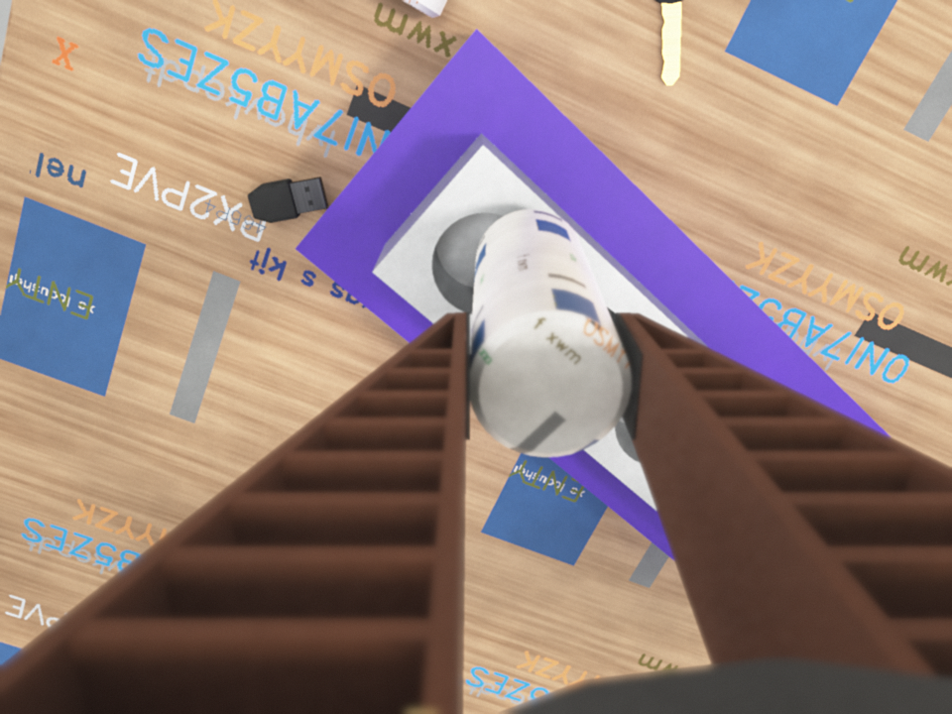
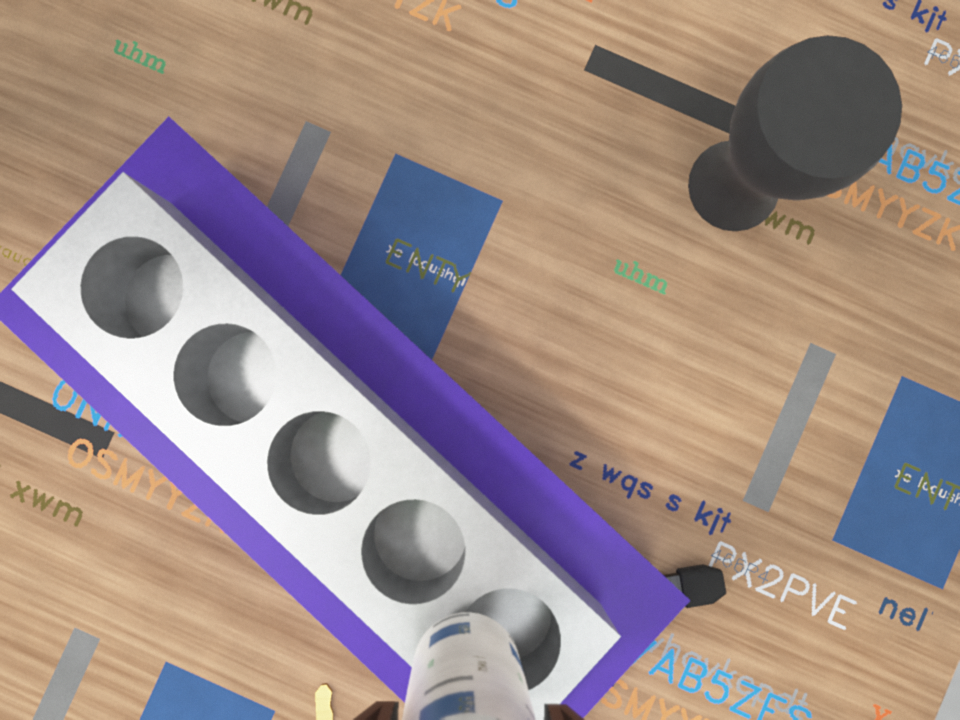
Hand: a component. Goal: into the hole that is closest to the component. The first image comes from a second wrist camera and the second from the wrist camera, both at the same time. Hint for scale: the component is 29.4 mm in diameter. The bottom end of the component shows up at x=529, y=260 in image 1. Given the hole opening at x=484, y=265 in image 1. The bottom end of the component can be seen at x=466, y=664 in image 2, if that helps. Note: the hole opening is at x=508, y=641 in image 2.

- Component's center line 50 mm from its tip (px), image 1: x=539, y=327
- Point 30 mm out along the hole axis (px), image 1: x=486, y=295
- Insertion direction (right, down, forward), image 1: [0.00, -0.38, 0.93]
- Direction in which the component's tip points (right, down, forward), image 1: [0.02, -0.41, 0.91]
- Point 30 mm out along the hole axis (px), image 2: x=513, y=678
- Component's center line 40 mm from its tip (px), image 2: x=468, y=717
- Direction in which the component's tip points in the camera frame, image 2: [-0.02, 0.08, 1.00]
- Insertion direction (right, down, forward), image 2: [0.00, 0.04, 1.00]
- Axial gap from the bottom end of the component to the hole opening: 9 mm
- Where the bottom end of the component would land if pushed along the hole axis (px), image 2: x=466, y=653
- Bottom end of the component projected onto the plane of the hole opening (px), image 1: x=526, y=252
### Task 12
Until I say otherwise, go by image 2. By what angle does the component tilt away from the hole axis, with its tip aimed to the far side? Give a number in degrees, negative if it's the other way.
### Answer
2
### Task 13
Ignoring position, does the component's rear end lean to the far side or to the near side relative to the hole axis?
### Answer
Near side
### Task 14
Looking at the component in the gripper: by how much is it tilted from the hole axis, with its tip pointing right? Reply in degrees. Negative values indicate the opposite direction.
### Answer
-1
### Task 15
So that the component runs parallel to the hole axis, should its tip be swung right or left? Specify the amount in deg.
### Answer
Right, 1°
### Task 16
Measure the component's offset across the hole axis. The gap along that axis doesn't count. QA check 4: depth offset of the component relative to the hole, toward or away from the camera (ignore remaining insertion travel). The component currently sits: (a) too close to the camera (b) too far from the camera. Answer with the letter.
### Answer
b
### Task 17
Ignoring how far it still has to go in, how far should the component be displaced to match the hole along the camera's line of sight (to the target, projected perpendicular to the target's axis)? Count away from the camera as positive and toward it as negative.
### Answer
-3 mm
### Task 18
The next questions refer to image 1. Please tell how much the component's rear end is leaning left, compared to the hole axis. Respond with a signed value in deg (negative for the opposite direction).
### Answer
1
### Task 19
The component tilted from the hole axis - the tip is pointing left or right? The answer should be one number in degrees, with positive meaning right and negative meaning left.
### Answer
1
